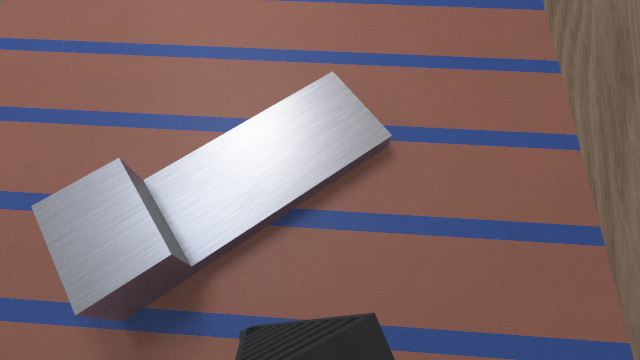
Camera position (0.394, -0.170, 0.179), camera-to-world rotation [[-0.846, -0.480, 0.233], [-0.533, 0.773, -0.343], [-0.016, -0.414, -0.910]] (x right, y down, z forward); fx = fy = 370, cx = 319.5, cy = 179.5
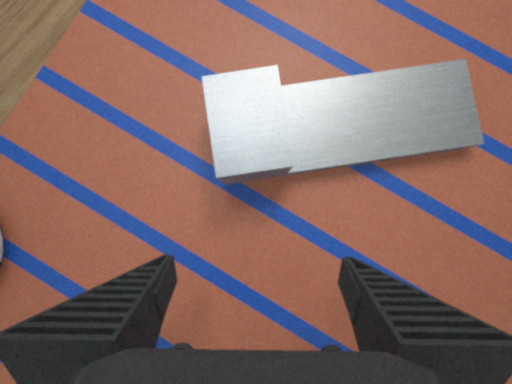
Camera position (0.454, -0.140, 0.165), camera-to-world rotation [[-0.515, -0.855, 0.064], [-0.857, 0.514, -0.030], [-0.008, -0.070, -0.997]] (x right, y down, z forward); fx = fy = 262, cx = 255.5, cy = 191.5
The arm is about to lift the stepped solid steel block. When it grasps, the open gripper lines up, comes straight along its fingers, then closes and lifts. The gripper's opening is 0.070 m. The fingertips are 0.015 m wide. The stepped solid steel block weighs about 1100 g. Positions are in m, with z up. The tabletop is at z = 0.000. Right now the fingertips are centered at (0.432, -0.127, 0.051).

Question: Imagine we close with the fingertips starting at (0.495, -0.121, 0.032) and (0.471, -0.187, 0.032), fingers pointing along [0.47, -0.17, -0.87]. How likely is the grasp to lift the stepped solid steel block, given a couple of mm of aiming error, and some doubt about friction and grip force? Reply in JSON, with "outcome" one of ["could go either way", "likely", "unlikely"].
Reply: {"outcome": "could go either way"}
